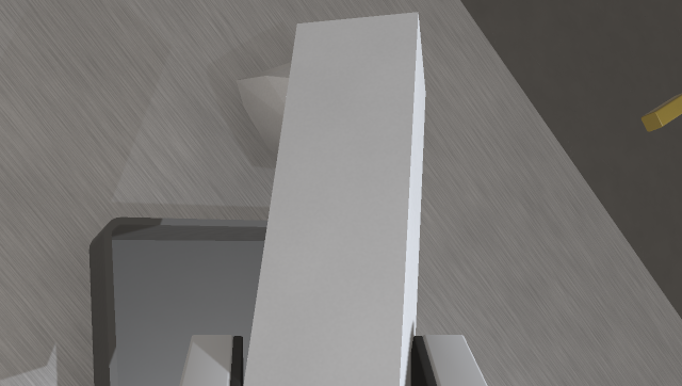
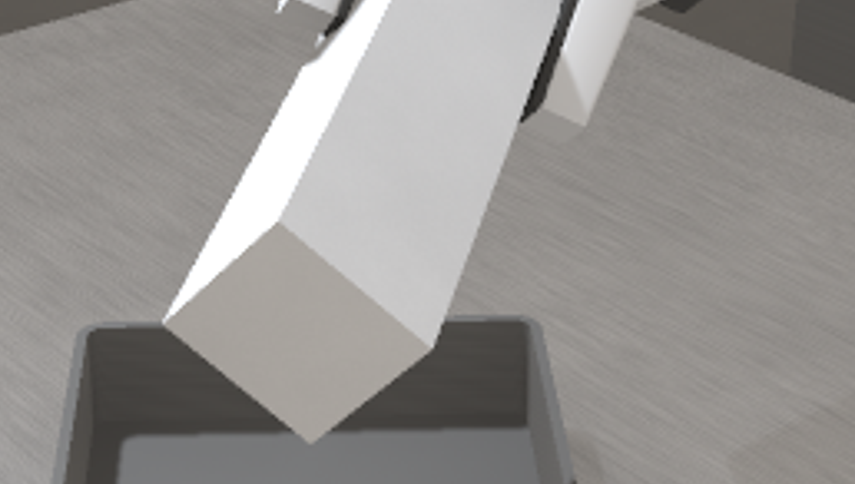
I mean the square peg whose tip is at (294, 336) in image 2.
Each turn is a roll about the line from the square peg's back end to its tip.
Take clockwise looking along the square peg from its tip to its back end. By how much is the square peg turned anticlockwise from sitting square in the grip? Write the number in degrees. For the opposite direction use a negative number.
-15
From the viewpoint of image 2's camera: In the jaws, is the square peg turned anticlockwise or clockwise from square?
clockwise
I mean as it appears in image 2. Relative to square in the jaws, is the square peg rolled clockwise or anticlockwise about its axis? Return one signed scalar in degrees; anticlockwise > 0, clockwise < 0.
-15
